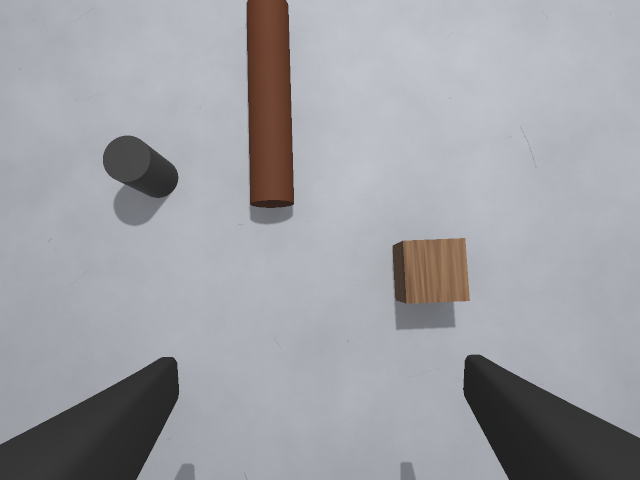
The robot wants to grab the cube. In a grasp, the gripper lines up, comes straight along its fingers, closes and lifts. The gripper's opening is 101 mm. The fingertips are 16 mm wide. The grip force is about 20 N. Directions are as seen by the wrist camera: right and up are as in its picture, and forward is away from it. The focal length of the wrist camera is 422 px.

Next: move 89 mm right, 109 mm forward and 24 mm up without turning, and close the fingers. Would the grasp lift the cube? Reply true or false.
true

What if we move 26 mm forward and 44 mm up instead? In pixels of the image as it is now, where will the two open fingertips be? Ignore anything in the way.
(199, 250) and (442, 248)

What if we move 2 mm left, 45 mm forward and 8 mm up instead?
(206, 329) and (425, 327)

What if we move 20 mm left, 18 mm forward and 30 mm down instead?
(143, 437) and (398, 435)

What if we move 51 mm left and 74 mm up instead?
(35, 169) and (321, 167)

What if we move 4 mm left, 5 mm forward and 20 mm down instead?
(171, 428) and (448, 426)

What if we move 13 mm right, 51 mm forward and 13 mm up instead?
(241, 315) and (454, 313)
